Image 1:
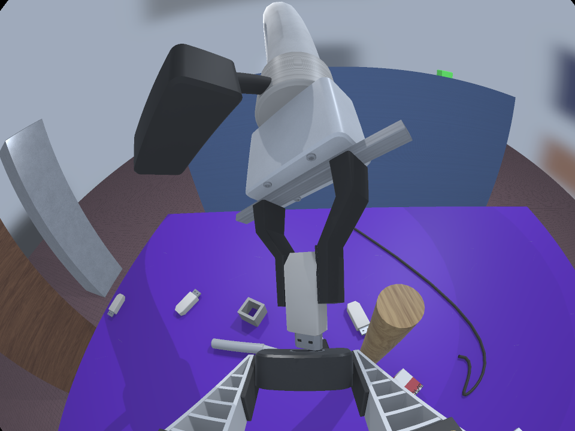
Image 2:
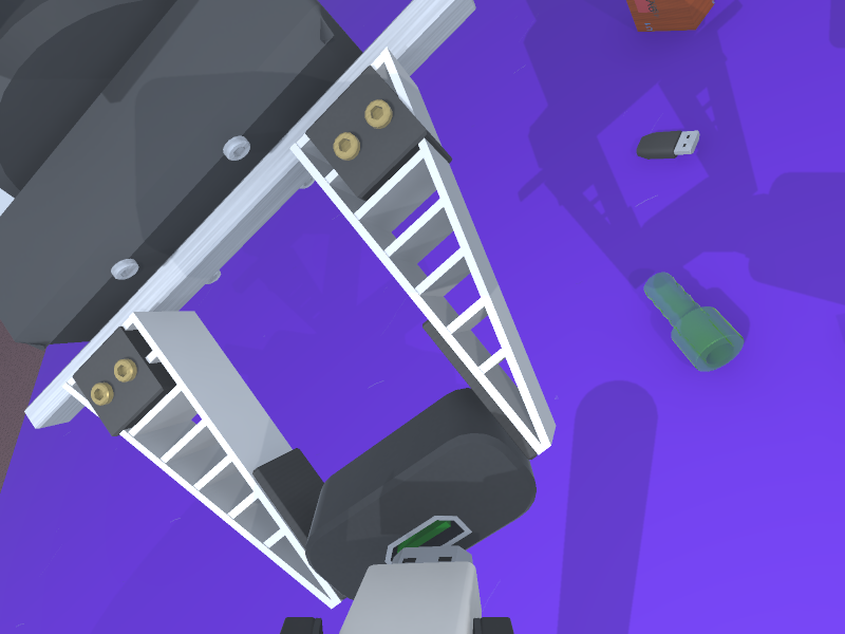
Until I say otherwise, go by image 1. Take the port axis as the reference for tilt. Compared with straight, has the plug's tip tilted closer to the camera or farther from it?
Farther from the camera.
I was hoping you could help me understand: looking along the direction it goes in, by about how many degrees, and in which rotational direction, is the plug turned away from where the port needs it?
30° clockwise
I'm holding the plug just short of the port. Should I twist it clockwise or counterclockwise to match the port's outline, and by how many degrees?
Counterclockwise, 30 degrees.
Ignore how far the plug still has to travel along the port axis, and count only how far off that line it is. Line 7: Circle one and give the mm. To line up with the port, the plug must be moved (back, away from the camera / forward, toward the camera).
Forward, toward the camera, 2.7 mm
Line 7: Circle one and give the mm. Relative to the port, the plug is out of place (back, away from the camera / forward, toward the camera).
Back, away from the camera, 2.7 mm
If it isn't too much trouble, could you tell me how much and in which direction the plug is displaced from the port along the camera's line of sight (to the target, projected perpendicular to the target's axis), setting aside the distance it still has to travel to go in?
2.7 mm away from the camera
